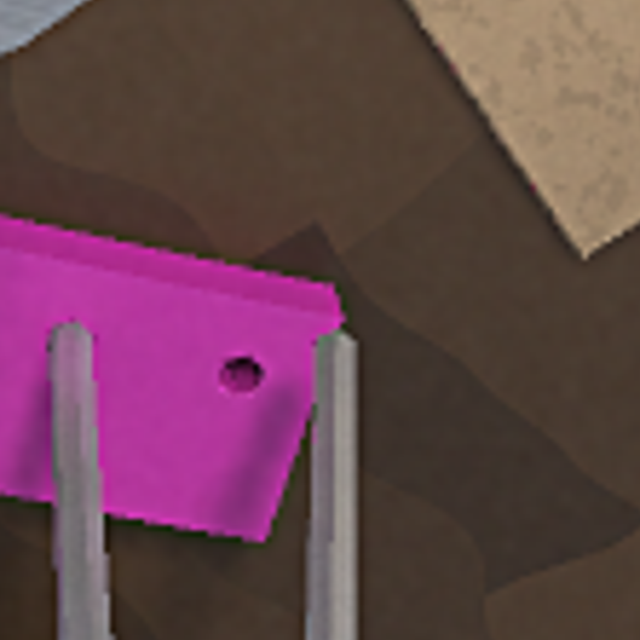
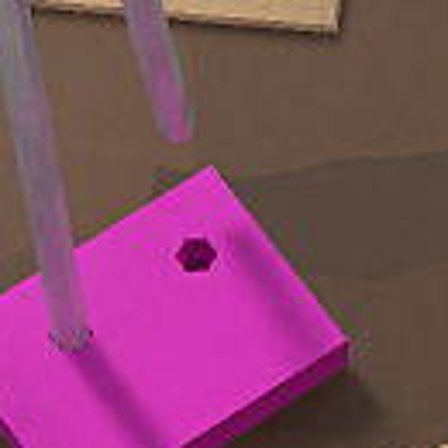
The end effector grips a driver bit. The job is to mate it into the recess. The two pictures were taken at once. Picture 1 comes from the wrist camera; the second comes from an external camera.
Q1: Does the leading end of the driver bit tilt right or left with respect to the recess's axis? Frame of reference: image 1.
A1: right
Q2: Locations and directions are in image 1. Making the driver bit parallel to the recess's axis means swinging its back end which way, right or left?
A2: right
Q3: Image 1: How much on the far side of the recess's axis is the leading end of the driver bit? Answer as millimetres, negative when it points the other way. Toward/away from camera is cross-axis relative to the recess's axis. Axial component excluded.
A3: -6.6
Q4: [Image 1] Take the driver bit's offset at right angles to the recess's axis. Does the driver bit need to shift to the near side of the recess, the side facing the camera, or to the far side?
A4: far
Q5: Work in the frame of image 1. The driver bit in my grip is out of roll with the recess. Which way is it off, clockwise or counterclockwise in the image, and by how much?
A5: Counterclockwise, by 14.2°.
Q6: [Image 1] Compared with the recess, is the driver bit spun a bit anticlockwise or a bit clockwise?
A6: anticlockwise
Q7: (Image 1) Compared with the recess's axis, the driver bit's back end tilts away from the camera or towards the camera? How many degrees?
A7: away, 2.9 deg
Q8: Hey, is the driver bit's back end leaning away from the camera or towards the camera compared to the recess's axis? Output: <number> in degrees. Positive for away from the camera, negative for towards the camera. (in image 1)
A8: 2.9
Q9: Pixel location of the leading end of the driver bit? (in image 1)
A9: x=334, y=346
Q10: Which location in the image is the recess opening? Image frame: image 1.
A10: x=241, y=376
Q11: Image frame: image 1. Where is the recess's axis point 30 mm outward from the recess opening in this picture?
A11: x=278, y=570
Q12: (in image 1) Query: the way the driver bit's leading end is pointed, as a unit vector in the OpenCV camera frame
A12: [0.01, -0.37, 0.93]
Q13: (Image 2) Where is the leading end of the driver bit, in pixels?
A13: x=177, y=126
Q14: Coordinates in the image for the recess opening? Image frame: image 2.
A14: x=196, y=254
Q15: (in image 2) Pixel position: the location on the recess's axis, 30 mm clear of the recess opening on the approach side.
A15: x=180, y=124
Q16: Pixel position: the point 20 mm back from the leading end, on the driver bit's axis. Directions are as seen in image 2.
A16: x=159, y=65
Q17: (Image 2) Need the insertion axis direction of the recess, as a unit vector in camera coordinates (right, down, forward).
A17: [-0.04, 0.43, 0.90]
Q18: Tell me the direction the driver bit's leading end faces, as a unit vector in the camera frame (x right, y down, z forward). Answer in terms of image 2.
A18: [-0.02, 0.28, 0.96]
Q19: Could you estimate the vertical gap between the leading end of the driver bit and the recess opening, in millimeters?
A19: 9.1 mm
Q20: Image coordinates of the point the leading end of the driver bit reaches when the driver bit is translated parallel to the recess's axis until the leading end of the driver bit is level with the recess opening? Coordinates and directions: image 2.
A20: x=182, y=165
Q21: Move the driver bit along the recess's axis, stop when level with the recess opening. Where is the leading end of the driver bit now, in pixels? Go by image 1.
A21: x=321, y=296
